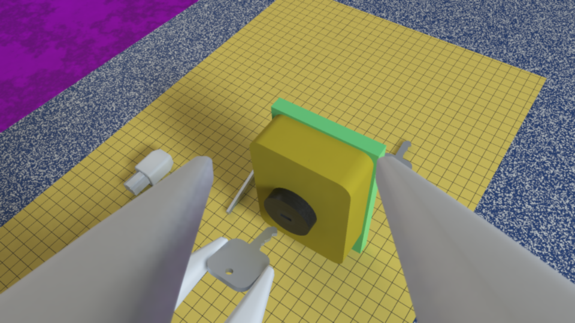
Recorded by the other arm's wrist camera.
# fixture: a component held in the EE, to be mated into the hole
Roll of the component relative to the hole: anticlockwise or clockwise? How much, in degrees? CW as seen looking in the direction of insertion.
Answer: Can't tell exactly from this view: probably between 25° clockwise and 13° anticlockwise. A closer look or another angle would help.
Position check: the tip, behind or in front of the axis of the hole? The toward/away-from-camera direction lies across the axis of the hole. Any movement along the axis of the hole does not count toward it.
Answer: In front
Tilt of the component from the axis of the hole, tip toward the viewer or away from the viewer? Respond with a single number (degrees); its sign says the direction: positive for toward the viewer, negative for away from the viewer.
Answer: -17
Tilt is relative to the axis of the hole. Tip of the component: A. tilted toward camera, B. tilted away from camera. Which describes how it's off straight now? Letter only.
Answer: B
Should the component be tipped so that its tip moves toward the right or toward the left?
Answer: Its tip should move toward the left.
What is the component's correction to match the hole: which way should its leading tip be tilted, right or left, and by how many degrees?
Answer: Left, 7 degrees
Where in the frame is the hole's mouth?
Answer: [285, 217]
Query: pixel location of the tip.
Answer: [275, 228]
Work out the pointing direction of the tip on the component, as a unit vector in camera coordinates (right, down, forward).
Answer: [0.55, -0.44, 0.71]
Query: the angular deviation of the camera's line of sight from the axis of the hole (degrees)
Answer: 66
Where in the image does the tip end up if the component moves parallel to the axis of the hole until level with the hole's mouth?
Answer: [287, 213]
